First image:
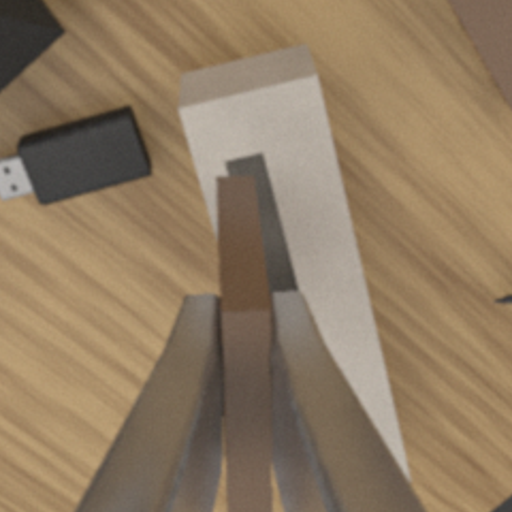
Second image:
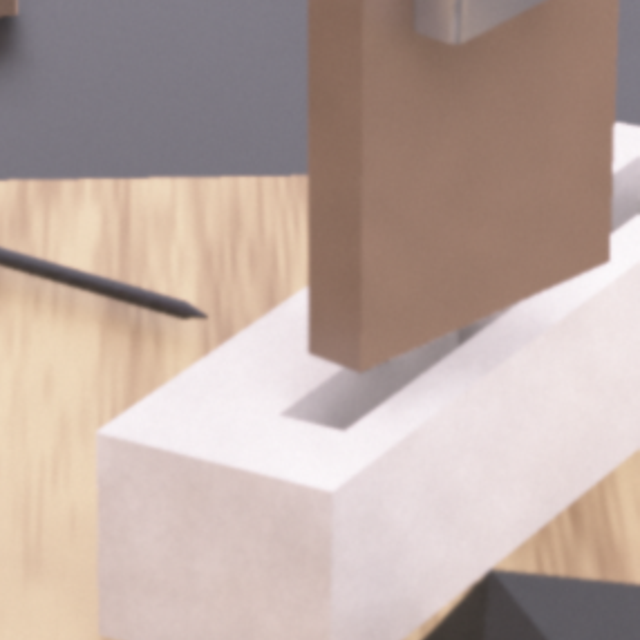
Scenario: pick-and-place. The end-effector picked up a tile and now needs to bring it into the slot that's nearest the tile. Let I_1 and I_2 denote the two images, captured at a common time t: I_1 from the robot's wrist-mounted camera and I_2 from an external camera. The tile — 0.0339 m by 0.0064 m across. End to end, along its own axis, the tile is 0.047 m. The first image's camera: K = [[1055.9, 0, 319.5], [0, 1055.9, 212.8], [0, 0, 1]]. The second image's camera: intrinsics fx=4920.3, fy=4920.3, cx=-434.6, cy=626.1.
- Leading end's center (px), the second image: [461, 308]
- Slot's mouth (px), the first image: [267, 242]
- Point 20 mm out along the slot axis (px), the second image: [408, 154]
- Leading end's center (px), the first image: [236, 265]
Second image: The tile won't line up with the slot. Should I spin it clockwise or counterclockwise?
Spin it 13.3° counterclockwise.
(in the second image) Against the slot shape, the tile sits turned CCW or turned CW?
CW
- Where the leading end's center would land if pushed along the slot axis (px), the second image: [459, 368]
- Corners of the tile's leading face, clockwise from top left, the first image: [215, 176], [253, 175], [256, 347], [220, 349]
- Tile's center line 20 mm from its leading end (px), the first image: [241, 321]
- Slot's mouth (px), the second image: [404, 355]
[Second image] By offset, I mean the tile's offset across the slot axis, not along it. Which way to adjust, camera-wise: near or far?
Far.
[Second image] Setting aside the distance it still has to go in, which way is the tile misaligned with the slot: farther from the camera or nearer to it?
Nearer
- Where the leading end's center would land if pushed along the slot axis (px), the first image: [235, 250]
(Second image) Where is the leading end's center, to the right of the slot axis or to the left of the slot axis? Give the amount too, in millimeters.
5 mm right
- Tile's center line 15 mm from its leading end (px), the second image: [463, 155]
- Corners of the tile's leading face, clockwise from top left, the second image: [307, 355], [556, 246], [610, 263], [360, 374]
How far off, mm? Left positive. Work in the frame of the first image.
6 mm
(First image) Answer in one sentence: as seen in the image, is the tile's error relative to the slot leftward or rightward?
Its error is leftward.
